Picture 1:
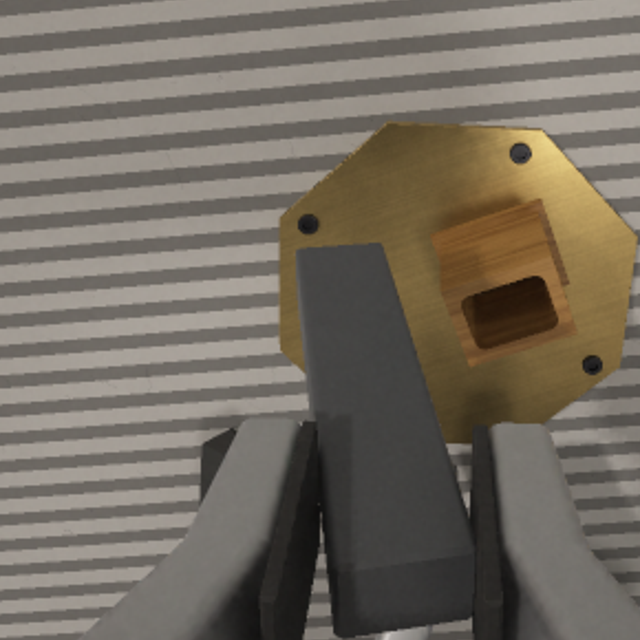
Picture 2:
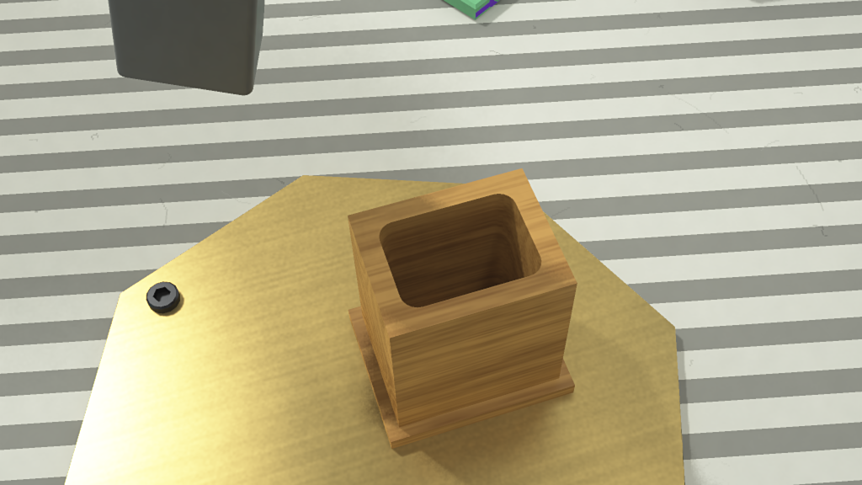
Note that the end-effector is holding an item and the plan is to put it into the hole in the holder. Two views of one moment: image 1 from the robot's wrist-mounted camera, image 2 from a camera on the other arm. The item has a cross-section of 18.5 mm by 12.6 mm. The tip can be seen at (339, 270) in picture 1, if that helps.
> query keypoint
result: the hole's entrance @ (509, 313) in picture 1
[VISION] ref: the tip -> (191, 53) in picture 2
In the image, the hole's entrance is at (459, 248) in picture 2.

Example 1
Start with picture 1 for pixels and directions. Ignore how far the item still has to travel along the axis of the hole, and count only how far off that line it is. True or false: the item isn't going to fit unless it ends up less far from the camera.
False
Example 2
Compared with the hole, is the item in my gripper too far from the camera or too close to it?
It's too close to the camera.
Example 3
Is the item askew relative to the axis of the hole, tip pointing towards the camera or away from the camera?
Towards
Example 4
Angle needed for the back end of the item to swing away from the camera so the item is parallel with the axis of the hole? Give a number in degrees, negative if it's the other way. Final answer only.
-4
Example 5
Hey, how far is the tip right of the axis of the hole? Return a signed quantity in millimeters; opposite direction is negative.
-38
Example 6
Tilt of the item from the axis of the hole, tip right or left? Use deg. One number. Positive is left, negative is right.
12
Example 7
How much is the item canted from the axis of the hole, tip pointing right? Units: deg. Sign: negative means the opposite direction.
-12
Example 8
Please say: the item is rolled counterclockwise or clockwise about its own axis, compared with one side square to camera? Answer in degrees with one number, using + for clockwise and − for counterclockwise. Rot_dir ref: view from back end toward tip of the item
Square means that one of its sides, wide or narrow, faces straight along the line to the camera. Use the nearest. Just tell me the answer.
9
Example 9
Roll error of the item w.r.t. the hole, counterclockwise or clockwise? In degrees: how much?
21° clockwise
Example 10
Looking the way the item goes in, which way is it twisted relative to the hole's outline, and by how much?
Clockwise, 21°
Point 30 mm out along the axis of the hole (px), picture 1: (521, 382)
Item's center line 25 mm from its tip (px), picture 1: (353, 336)
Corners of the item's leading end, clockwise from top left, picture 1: (298, 249), (379, 243), (379, 290), (300, 296)
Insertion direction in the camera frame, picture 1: [0.01, -0.32, 0.95]
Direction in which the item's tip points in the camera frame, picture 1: [-0.19, -0.38, 0.90]
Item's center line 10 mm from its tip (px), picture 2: (190, 5)
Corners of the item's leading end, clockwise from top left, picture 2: (137, 13), (258, 33), (247, 95), (121, 75)
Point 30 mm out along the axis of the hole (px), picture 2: (460, 108)
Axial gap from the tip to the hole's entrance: 19 mm
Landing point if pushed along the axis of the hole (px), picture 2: (217, 139)
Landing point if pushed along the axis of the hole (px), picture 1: (348, 236)
